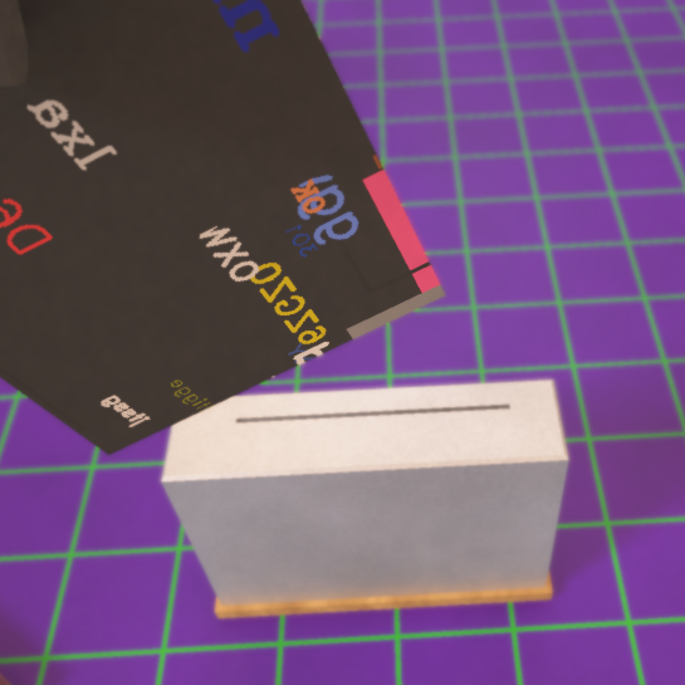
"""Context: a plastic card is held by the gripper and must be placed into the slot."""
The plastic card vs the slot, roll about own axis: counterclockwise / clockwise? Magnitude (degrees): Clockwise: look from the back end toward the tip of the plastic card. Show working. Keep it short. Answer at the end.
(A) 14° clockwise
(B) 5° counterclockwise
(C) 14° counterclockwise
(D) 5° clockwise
Across its tip, its midline runs from (117,449) to (436,298)
Matched to the slot, that would run from (118,415) to (444,331)
So it's rolled about 14° counterclockwise
Answer: C
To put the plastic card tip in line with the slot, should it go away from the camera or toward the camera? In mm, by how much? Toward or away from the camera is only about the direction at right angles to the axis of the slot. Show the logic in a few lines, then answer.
Tip at (273,375), slot at (373,413)
Gap along the axis ≈ 39.3 mm
Pushed straight in, it lands at (311,521)
Its miss has a component of 94.9 px toward the camera
Scale that way ≈ 4.27 px/mm
Offset = 94.9 / 4.27 = 22.2 mm
Answer: Away, 22.2 mm
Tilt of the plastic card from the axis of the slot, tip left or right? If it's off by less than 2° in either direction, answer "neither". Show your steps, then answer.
Tip at (273,375)
50 mm back along its center line: (22,91)
If it were straight, that would be at (184,26)
The difference has a component of 170.5 px left
At about 10.94 px/mm, that's 170.5 / 10.94 = 15.6 mm
Its back end leans asin(15.6 / 50) = 18° that way, so its tip points right
Answer: Right
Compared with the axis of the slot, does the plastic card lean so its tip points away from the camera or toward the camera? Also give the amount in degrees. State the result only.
Away, 4°
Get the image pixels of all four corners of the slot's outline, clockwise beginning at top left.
(241,418), (504,404), (505,409), (241,422)
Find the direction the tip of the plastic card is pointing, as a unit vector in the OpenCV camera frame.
[0.31, 0.48, 0.82]
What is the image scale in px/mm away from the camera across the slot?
3.9
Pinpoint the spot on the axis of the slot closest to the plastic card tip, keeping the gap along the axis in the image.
(354,259)
